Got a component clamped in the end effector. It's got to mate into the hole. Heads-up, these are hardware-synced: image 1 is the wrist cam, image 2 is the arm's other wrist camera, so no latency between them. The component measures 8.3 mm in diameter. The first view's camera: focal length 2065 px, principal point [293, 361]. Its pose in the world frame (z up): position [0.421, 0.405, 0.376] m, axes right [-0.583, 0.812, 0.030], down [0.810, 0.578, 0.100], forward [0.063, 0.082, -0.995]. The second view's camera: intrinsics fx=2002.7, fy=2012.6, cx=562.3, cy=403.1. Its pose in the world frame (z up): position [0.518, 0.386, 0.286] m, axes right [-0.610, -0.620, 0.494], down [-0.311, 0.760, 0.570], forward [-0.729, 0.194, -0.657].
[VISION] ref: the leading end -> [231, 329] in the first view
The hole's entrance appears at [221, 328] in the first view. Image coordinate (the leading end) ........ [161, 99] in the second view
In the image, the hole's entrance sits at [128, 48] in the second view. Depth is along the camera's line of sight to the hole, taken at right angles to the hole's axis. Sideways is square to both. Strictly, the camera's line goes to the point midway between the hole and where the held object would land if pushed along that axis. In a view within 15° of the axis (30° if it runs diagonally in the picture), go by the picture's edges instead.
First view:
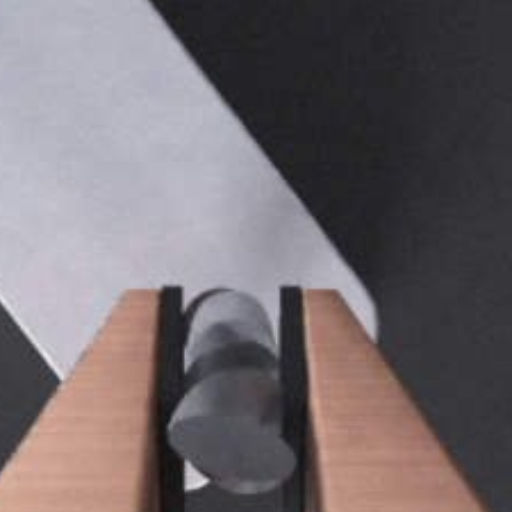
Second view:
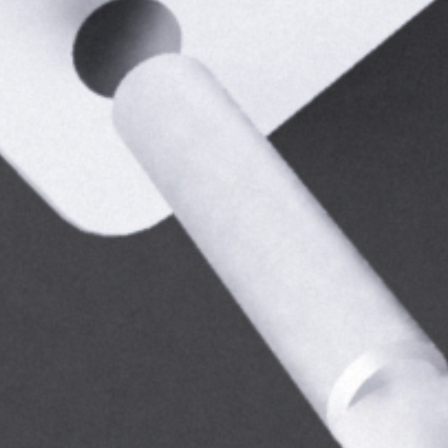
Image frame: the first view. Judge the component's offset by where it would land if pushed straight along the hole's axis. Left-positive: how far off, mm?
-1.1 mm
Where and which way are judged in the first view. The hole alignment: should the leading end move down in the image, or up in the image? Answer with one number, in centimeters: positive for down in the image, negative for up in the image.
0.04
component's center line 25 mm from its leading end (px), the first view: [231, 352]
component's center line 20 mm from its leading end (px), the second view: [269, 240]
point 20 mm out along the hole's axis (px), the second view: [230, 181]
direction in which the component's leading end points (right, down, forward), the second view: [-0.49, -0.57, 0.66]
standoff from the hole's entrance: 0.61 cm
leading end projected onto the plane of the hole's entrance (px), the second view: [132, 61]
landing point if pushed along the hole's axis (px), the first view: [231, 325]
